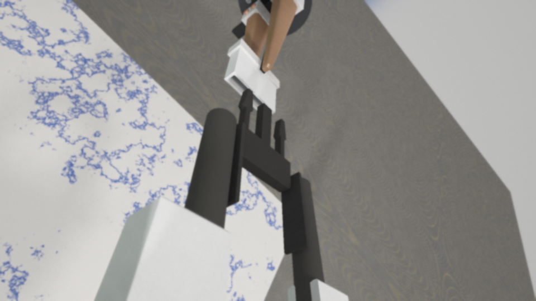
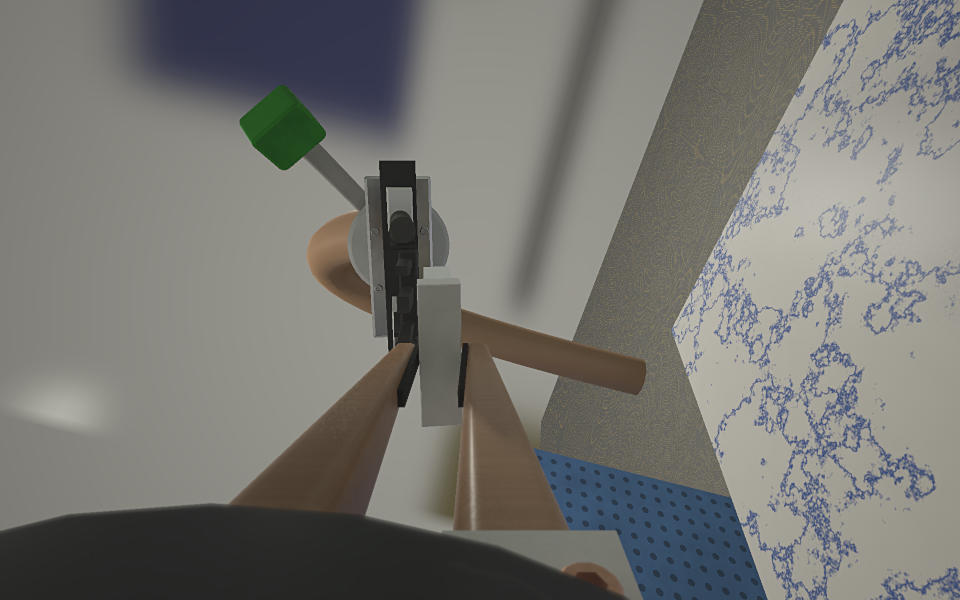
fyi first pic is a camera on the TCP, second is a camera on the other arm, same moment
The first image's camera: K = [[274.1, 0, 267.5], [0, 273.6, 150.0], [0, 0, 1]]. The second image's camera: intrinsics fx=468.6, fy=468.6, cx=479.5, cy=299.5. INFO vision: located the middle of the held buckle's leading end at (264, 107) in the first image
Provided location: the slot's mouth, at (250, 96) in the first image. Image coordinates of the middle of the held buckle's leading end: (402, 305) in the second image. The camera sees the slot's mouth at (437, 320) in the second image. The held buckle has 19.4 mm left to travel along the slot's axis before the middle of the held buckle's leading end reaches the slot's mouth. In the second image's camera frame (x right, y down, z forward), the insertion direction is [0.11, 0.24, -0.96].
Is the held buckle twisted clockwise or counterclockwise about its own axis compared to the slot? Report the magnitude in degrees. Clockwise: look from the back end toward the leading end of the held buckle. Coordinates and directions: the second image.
0°
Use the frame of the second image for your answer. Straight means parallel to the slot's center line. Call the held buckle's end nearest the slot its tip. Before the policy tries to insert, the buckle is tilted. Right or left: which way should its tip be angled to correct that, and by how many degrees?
Right, 3 degrees
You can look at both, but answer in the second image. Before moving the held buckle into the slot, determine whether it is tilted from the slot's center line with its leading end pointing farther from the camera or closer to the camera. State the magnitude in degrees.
Closer, 3°
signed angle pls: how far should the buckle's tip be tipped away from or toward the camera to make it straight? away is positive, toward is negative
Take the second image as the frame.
+3°
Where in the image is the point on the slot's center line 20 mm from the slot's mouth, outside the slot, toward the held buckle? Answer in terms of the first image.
(247, 119)
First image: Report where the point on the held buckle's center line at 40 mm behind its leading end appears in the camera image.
(260, 174)
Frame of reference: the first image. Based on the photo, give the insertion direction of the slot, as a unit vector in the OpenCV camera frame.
[0.05, -0.74, 0.67]
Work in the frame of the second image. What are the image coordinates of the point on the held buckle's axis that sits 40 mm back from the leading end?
(410, 288)
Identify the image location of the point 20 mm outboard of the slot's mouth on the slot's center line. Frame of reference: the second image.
(436, 304)
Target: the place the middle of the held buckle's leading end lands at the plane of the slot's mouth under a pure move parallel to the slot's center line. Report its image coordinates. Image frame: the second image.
(399, 320)
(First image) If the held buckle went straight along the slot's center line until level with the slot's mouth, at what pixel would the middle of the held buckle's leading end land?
(266, 85)
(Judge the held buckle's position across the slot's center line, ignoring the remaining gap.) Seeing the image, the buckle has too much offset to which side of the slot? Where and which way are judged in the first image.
The right
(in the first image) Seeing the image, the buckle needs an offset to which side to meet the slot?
The left
